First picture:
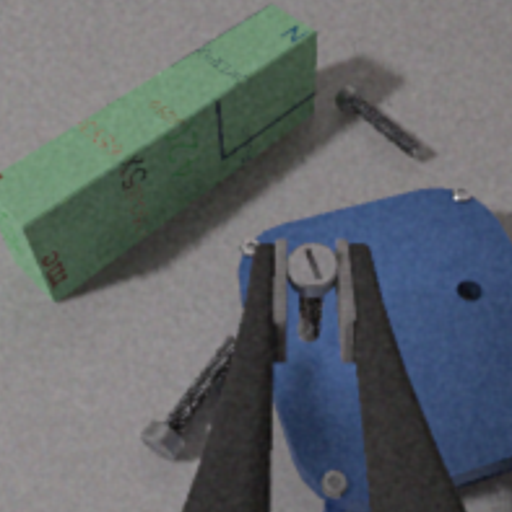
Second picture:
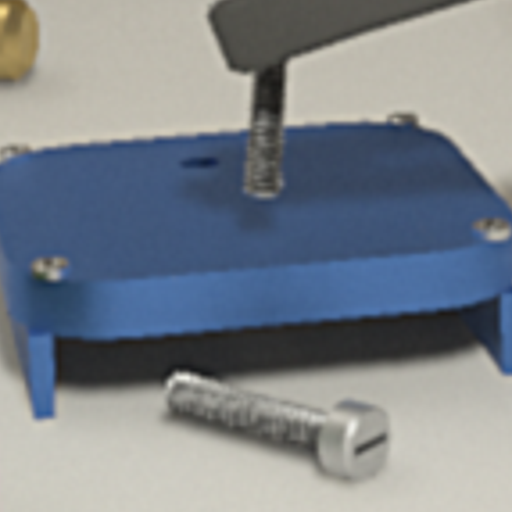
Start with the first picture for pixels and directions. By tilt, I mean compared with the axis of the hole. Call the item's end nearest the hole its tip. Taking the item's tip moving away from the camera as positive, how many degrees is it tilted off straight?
6°
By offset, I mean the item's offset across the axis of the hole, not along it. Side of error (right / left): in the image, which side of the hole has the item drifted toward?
Left
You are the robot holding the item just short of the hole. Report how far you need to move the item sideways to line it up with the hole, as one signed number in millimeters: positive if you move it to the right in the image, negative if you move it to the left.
+32.9 mm
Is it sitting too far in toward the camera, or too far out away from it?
Too far in toward the camera
